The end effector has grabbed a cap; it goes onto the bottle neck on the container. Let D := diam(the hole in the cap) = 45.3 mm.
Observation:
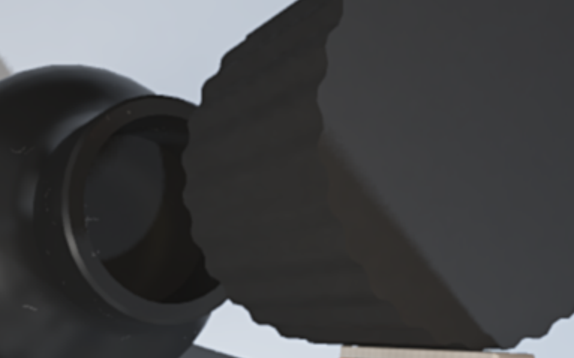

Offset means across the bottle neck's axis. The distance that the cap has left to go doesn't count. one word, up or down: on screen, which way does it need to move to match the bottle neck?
up
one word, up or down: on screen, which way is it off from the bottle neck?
down
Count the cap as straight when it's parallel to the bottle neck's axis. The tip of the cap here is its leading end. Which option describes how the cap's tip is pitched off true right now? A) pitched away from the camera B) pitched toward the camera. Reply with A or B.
A
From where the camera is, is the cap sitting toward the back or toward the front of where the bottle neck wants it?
back
